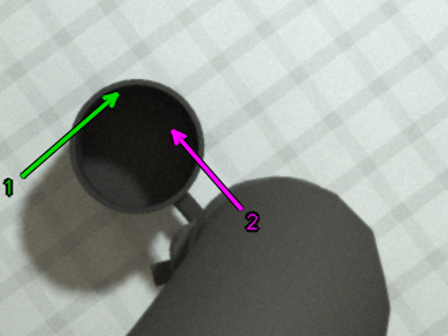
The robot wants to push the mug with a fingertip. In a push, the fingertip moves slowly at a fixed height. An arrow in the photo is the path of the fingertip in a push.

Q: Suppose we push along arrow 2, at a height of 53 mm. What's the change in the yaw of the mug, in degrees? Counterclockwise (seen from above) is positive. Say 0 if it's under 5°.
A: 22
